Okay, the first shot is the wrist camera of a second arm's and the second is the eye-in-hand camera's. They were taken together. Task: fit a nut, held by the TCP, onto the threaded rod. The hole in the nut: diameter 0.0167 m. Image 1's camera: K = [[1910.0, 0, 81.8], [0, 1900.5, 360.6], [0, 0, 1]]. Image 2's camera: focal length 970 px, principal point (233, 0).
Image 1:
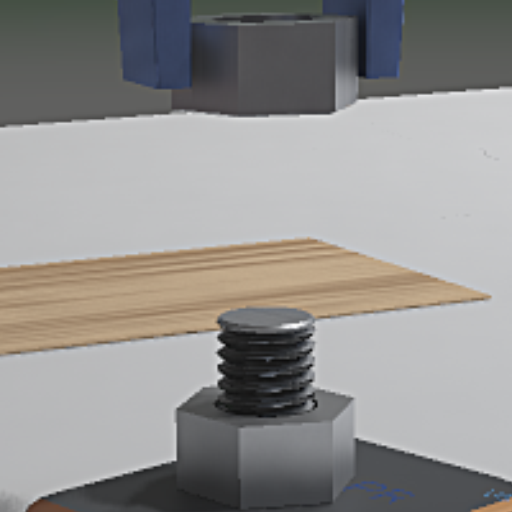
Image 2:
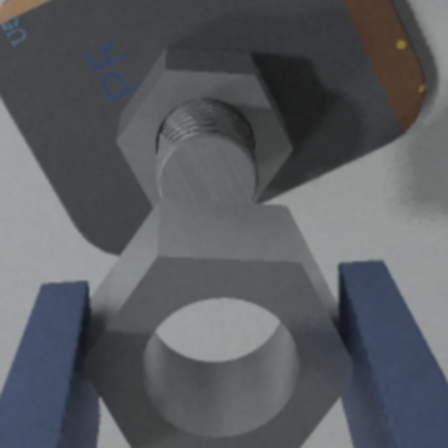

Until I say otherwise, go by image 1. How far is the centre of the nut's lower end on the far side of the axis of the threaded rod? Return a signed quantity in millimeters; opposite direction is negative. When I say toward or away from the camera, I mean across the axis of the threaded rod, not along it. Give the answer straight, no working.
0.2
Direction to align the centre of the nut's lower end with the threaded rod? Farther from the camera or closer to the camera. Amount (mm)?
0.2 mm closer
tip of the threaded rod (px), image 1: (265, 316)
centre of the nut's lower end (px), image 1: (265, 107)
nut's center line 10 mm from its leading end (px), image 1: (265, 42)
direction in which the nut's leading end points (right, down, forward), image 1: [0.02, 0.97, 0.24]
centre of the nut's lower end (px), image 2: (216, 300)
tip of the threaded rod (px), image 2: (207, 181)
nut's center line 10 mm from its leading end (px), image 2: (219, 349)
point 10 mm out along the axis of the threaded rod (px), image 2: (209, 211)
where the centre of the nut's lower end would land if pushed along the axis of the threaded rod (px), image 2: (207, 183)
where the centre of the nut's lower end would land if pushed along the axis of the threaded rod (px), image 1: (265, 315)
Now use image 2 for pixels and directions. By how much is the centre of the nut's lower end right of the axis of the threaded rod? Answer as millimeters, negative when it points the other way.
0.0
